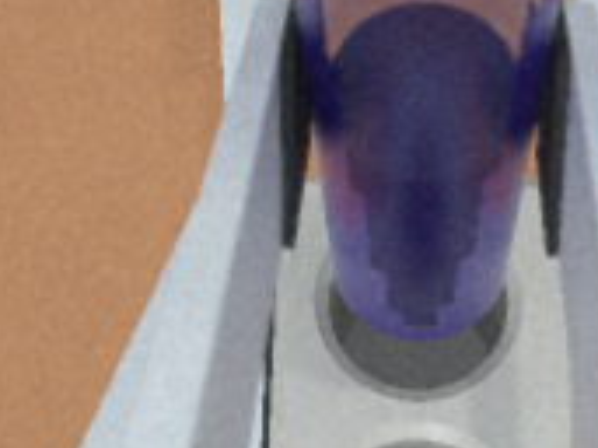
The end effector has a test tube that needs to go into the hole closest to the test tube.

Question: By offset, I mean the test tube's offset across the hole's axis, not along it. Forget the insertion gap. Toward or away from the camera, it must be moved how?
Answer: Toward the camera
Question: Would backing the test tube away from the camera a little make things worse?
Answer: Yes
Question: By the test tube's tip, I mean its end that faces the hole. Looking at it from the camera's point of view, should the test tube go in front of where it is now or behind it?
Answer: front
